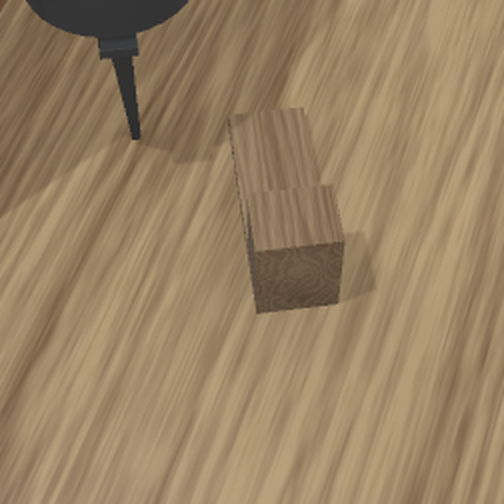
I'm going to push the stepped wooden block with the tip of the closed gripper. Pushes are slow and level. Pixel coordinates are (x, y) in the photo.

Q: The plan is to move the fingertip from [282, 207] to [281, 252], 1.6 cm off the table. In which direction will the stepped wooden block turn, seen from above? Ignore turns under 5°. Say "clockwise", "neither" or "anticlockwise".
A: neither
